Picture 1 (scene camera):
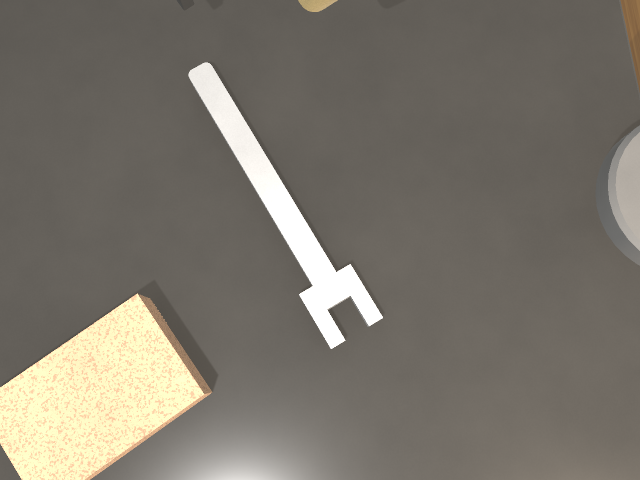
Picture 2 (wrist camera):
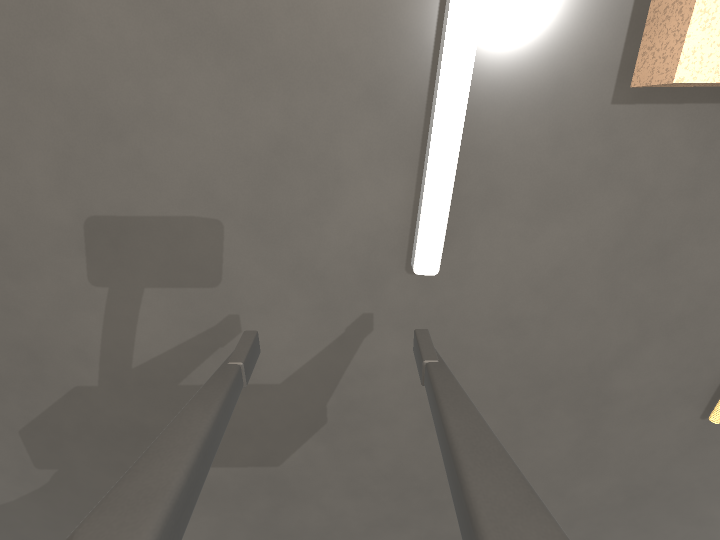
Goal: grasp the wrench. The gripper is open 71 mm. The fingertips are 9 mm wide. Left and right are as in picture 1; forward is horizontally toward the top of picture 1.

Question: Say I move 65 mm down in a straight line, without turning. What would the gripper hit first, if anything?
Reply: The table
